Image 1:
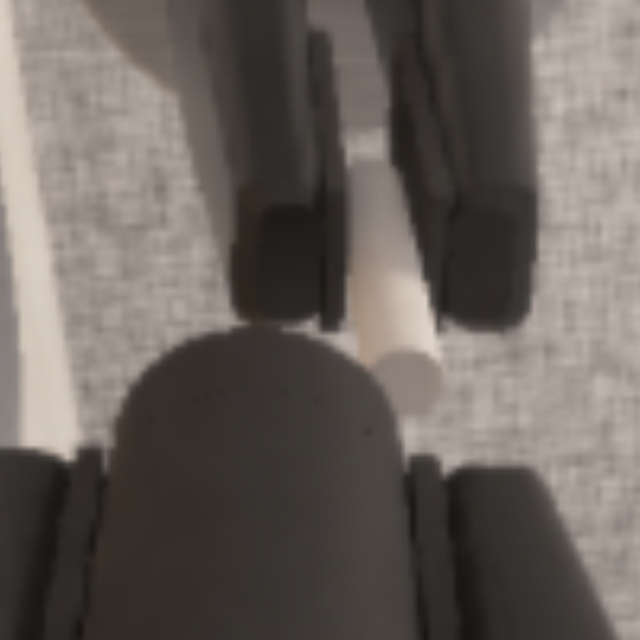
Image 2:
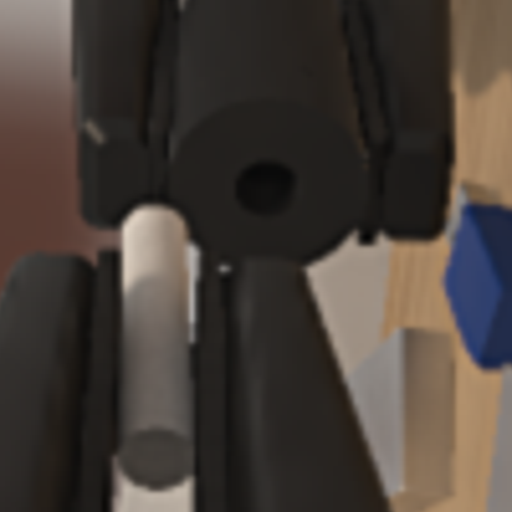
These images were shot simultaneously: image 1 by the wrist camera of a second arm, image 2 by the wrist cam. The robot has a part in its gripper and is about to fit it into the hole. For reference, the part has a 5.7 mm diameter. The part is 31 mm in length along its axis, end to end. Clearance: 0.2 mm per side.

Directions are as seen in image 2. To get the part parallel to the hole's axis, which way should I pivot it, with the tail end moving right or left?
Left
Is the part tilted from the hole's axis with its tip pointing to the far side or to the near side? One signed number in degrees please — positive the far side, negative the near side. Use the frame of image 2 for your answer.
0
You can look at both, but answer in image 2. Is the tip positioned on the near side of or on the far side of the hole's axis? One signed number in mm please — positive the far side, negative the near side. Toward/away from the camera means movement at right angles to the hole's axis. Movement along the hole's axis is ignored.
-0.3
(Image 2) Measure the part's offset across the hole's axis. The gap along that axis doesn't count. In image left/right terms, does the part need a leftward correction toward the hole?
No
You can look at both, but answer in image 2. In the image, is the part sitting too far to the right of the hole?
No
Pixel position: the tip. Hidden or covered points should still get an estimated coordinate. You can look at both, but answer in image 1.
(405, 383)
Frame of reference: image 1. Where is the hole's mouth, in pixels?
(256, 451)
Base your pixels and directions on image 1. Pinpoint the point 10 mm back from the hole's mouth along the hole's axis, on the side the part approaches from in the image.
(258, 372)
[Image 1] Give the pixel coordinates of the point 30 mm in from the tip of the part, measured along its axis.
(369, 193)
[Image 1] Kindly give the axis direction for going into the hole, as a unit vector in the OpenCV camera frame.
[-0.05, 0.47, -0.88]
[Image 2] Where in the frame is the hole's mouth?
(267, 188)
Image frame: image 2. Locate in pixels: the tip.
(154, 233)
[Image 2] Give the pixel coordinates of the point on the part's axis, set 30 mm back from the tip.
(157, 451)
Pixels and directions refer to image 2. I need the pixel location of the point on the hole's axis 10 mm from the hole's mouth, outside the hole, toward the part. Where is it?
(269, 244)
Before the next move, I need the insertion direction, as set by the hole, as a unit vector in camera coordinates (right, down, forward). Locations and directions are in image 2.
[0.07, -0.44, 0.89]
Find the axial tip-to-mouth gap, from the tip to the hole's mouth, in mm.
9.0 mm
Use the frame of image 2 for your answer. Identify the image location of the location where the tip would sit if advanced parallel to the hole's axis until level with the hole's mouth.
(158, 184)
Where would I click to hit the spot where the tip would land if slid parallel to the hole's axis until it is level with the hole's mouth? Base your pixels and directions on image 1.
(412, 456)
